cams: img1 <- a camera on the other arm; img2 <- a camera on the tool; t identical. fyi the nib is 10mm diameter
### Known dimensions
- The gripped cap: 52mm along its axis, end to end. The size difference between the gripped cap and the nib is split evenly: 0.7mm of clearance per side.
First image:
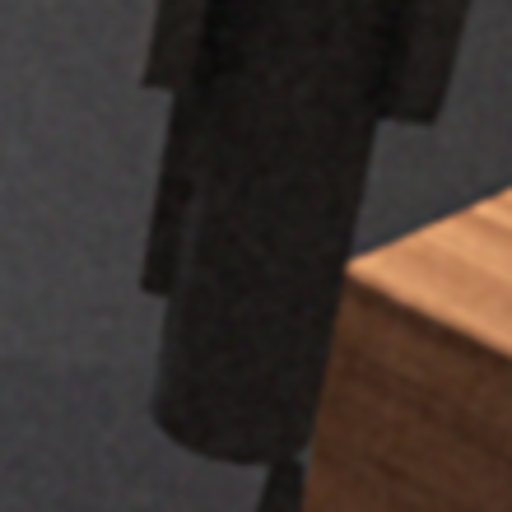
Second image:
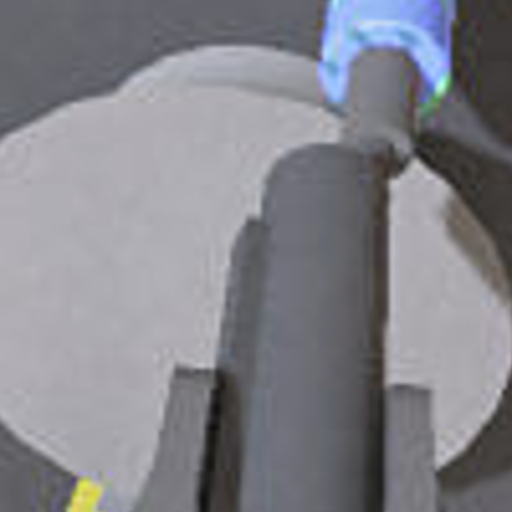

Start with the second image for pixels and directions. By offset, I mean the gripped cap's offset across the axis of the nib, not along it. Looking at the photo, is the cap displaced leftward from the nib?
Yes
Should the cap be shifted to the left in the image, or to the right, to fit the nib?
It should be shifted to the right.
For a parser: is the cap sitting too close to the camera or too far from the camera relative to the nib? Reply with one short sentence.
It is too close to the camera.
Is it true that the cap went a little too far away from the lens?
No
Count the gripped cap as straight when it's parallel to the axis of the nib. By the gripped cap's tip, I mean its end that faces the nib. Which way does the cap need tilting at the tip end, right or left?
Right
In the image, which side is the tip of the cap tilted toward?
Left
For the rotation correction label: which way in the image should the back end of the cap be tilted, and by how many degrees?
Left, 3°
